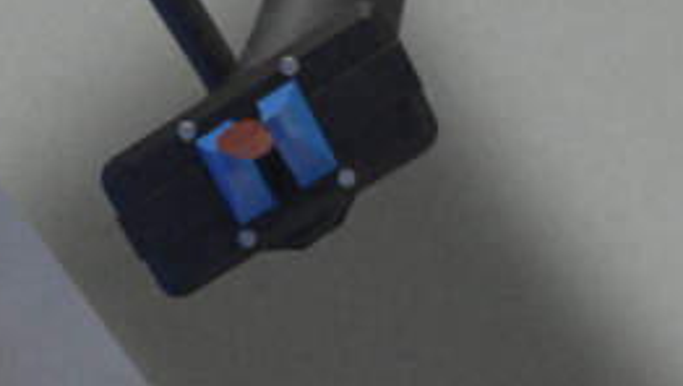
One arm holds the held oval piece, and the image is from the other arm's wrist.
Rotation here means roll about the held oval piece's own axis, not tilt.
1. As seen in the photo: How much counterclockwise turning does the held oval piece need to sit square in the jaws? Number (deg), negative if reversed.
+6.7

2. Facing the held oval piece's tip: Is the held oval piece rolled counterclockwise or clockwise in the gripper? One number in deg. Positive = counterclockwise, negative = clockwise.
-6.7

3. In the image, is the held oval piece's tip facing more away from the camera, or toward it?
toward
